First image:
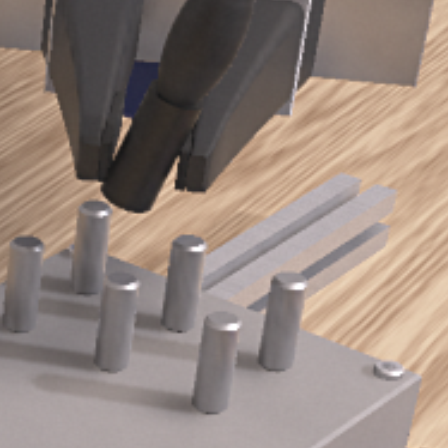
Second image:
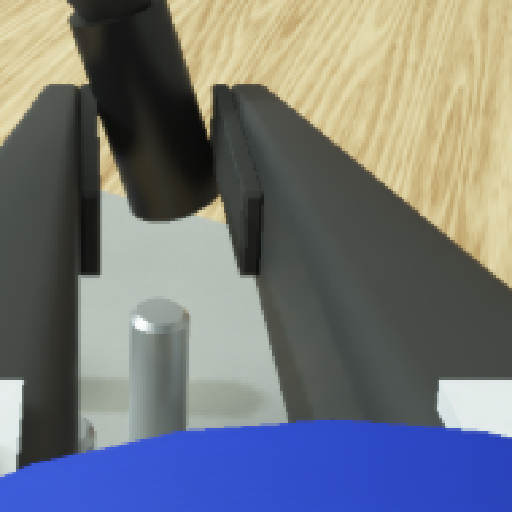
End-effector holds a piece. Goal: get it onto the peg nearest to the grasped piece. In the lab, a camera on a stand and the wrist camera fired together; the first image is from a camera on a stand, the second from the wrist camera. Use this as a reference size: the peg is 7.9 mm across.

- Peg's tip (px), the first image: [122, 278]
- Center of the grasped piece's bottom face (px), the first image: [125, 197]
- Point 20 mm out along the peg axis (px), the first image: [132, 195]
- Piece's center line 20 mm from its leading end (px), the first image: [164, 119]
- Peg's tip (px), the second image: [159, 311]
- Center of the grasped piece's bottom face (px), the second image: [177, 197]
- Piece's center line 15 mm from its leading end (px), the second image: [142, 90]
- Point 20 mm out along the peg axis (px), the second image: [163, 173]
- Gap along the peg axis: 18 mm
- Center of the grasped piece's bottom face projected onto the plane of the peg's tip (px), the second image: [173, 323]
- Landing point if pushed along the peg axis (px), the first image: [116, 272]
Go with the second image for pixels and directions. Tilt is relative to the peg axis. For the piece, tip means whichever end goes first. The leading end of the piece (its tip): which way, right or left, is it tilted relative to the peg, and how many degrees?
Right, 17°
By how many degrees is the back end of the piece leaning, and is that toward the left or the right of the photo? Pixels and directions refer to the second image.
17°, toward the left.
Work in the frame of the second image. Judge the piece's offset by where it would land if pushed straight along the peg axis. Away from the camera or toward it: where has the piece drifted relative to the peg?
Toward it
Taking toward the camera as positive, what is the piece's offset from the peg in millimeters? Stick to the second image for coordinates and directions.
3 mm
